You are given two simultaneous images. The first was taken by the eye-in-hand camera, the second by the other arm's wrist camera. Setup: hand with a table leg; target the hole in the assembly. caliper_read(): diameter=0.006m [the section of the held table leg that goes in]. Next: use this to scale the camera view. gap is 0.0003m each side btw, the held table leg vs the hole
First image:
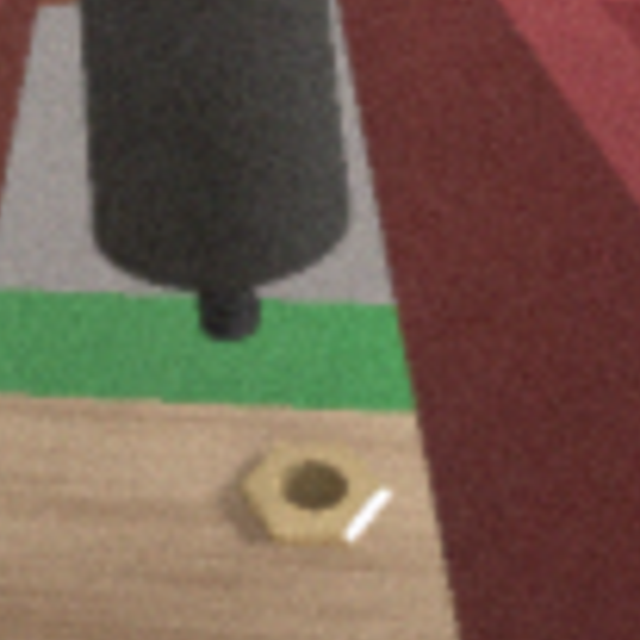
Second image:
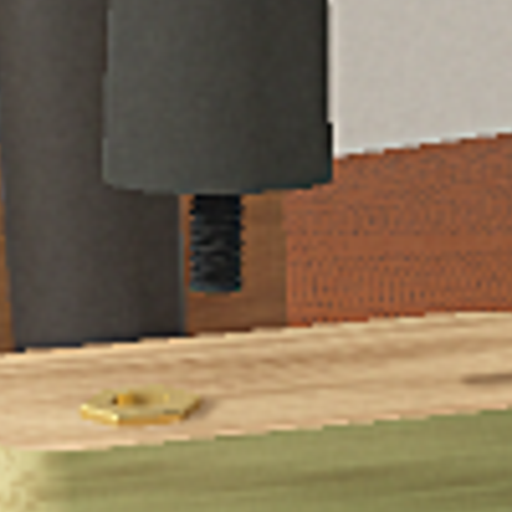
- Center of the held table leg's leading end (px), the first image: (229, 324)
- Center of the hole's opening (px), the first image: (313, 485)
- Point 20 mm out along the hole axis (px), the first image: (312, 295)
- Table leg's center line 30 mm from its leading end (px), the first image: (206, 32)
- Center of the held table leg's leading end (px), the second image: (216, 288)
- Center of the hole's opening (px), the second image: (139, 399)
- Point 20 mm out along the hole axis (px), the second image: (130, 219)
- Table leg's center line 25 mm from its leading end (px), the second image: (218, 48)
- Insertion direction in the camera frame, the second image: [0.05, 0.96, 0.27]
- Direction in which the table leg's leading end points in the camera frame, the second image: [0.01, 0.97, 0.25]
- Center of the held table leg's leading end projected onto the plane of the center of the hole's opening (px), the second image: (220, 405)
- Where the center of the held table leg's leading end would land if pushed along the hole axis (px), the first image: (232, 440)
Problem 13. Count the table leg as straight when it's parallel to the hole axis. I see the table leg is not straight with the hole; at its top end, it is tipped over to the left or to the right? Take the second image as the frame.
It is tipped to the right.
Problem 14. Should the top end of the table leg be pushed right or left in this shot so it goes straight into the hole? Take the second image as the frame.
Left.
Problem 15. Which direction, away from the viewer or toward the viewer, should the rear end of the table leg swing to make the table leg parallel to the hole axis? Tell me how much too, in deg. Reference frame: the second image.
Toward, 1 deg
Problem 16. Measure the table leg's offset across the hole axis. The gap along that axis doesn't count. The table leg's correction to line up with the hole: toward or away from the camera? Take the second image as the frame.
Away
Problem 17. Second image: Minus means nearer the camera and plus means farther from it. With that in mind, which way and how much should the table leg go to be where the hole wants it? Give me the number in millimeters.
+4.0 mm
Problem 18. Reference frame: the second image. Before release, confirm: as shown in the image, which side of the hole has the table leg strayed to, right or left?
Right
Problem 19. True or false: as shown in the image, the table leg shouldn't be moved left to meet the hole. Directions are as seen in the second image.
False
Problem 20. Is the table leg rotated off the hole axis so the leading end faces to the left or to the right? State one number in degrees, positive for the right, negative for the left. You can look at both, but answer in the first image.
3
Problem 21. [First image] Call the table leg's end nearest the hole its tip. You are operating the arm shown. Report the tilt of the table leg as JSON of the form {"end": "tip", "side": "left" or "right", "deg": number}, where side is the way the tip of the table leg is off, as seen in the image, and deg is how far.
{"end": "tip", "side": "right", "deg": 3}
